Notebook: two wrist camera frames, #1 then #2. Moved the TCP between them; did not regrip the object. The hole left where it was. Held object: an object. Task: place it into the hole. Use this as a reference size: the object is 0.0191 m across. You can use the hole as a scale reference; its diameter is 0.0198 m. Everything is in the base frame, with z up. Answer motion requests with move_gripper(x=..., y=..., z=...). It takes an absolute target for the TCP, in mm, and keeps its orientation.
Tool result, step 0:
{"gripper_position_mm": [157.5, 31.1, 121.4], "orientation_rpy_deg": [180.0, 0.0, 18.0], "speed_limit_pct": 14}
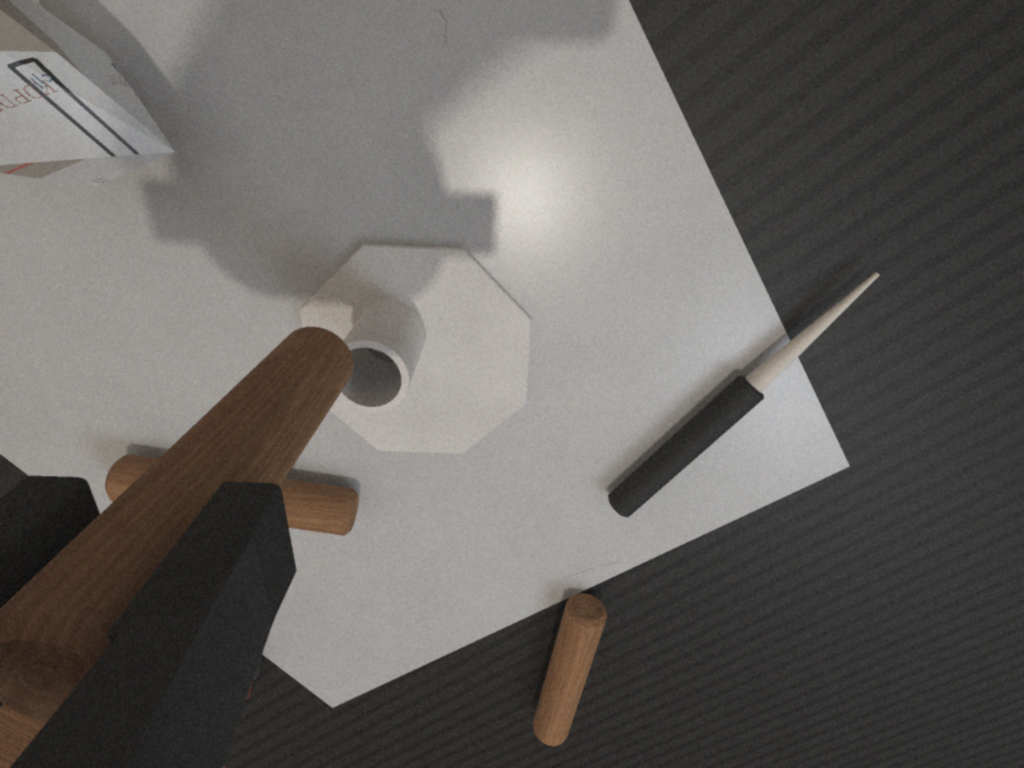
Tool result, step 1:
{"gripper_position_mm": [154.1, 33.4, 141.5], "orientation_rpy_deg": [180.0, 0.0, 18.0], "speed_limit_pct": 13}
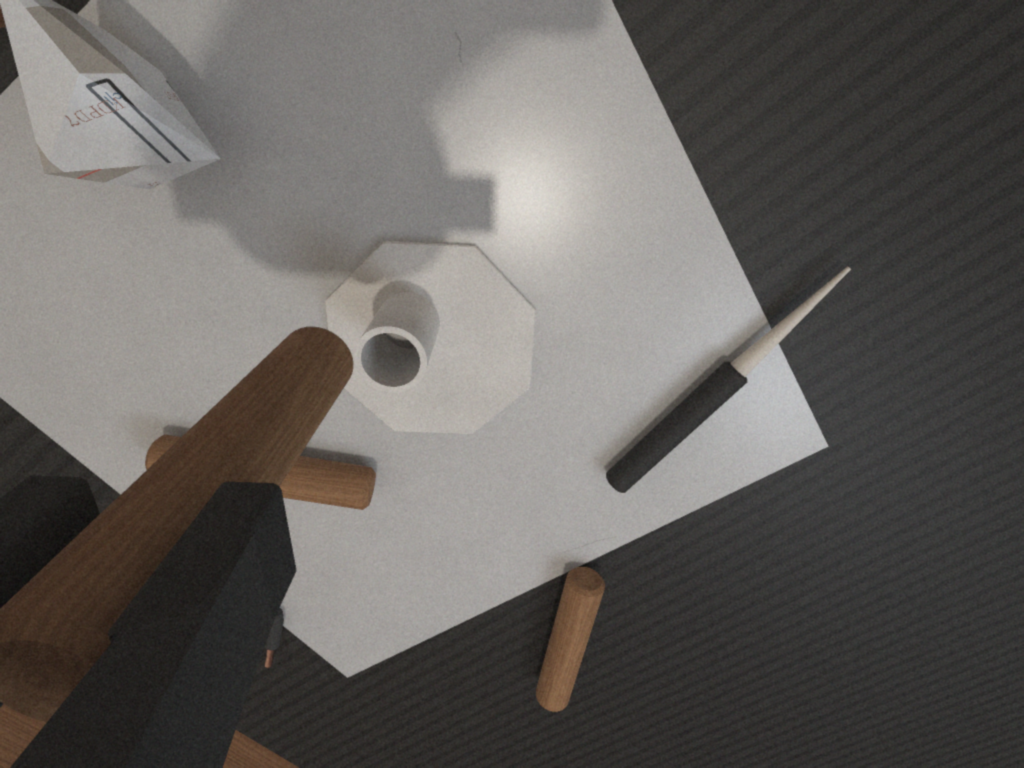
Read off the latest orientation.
[180.0, 0.0, 18.0]

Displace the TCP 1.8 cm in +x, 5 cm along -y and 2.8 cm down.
move_gripper(x=172.1, y=-16.6, z=113.5)
